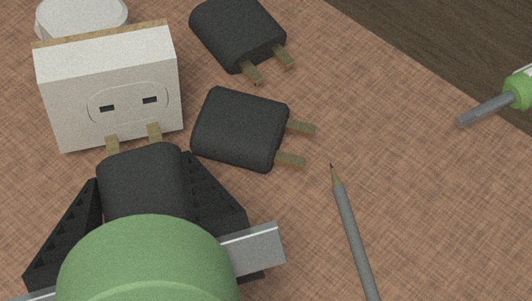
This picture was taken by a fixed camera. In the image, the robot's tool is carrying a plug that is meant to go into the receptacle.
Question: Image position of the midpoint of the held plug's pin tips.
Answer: (131, 130)
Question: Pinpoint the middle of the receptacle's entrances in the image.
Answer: (128, 104)
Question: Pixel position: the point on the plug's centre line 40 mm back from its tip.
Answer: (146, 197)
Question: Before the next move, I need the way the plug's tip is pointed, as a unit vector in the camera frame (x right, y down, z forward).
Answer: [-0.26, -0.82, 0.50]
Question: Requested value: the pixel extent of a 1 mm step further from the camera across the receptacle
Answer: 1.2
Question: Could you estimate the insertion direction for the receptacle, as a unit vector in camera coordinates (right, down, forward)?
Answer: [-0.26, -0.82, 0.50]
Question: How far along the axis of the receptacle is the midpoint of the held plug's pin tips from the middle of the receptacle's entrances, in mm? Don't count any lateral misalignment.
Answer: 11.7 mm
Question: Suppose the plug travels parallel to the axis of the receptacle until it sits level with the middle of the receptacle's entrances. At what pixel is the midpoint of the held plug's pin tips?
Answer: (127, 112)
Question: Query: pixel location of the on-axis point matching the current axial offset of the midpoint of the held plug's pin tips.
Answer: (132, 122)
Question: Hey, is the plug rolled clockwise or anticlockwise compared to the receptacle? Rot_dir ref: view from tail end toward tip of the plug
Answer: Anticlockwise
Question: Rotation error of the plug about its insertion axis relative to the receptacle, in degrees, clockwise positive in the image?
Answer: -8
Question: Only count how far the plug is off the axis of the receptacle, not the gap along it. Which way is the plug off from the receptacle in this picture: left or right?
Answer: left
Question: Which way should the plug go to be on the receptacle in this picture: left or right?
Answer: right
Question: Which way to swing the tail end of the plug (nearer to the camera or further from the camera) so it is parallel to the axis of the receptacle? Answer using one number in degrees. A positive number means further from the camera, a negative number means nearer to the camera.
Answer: 0
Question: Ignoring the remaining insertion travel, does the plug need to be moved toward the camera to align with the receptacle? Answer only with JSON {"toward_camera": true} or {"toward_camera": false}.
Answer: {"toward_camera": true}
